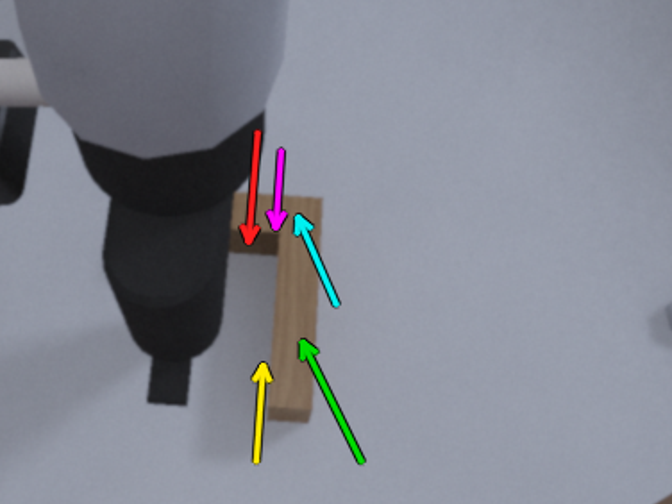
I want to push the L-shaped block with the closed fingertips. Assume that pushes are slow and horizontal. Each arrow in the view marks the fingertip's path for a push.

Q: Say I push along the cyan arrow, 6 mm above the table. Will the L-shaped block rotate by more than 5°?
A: Yes
